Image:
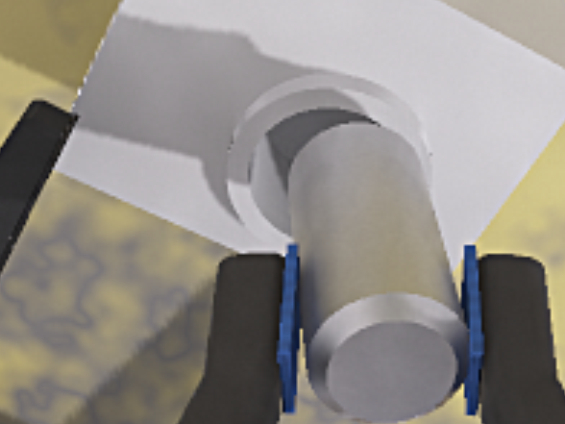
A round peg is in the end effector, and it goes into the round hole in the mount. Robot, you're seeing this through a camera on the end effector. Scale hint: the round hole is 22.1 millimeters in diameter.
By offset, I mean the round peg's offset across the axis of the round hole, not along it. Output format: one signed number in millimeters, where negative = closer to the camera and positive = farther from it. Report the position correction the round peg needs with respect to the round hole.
4
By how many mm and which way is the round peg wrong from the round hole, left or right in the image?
3 mm right
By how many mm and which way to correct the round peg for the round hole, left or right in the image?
3 mm left
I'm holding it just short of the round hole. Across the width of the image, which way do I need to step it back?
To the left.
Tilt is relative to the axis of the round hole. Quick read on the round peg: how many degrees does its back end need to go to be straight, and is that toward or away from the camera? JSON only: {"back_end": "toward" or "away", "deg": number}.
{"back_end": "away", "deg": 1.9}
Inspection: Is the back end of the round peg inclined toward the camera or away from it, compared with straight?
The back end is inclined 1.9° toward the camera.
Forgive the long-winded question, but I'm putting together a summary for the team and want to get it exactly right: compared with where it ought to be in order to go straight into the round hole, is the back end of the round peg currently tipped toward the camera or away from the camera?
Toward
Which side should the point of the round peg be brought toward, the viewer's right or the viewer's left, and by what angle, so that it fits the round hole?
The viewer's right, 6.6°
